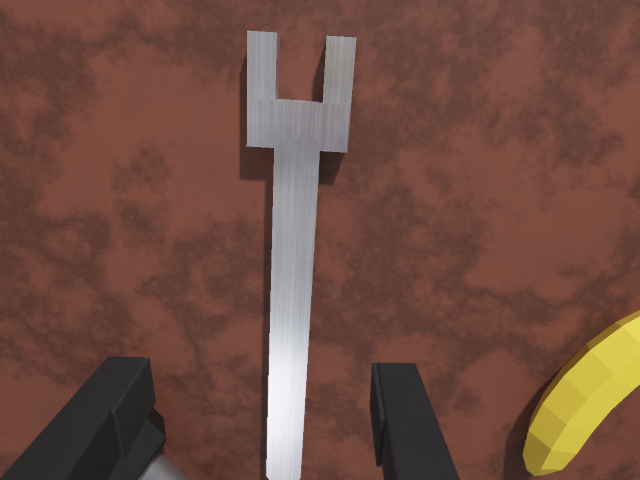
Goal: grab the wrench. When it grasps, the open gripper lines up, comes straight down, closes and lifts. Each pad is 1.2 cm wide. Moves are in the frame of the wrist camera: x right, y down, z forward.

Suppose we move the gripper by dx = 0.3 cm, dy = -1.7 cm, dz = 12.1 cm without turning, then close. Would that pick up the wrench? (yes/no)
yes

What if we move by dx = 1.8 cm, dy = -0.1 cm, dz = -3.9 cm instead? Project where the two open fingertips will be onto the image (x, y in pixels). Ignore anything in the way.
[174, 461] and [530, 470]

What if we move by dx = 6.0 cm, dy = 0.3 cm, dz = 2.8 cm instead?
[392, 359] and [565, 363]

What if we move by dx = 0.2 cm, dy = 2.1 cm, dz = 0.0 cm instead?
[159, 471] and [377, 477]

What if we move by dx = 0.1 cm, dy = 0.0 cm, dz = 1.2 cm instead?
[175, 364] and [369, 369]
